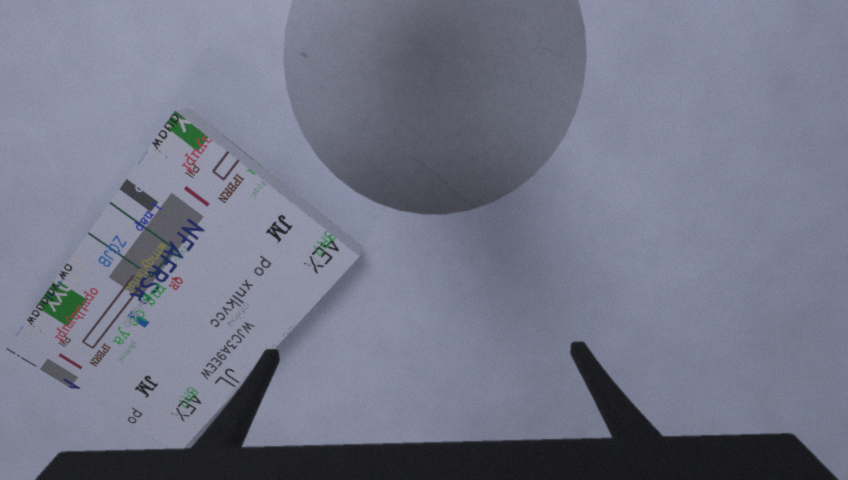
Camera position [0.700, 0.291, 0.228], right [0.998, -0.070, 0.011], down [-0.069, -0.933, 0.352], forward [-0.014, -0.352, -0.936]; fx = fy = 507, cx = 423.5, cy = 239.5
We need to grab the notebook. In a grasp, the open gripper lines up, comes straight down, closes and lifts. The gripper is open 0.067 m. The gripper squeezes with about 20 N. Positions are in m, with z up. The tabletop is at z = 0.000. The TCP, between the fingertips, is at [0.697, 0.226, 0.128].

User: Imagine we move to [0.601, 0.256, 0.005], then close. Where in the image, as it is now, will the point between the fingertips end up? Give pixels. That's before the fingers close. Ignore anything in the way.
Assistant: [199, 150]

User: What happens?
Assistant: It slips out as the fingers close.

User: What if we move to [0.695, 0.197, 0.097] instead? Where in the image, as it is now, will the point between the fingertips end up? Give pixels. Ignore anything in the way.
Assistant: [425, 376]

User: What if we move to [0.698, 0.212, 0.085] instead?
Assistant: [432, 312]

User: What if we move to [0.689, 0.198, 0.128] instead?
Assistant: [401, 447]
